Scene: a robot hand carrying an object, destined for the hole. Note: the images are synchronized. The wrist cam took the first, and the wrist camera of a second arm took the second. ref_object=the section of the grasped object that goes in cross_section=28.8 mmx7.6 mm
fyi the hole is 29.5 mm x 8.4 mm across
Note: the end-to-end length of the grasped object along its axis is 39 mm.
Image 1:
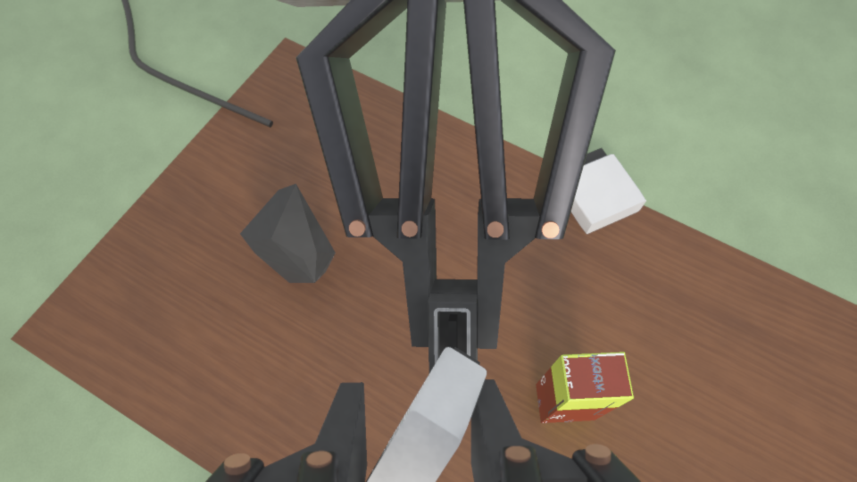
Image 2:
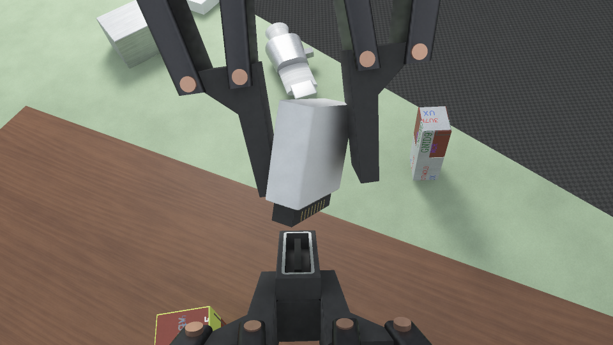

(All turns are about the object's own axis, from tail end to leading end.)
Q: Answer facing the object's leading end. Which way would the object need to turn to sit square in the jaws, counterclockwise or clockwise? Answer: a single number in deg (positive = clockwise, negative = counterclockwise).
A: 28.7

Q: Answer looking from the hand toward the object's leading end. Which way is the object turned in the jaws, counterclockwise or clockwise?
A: clockwise
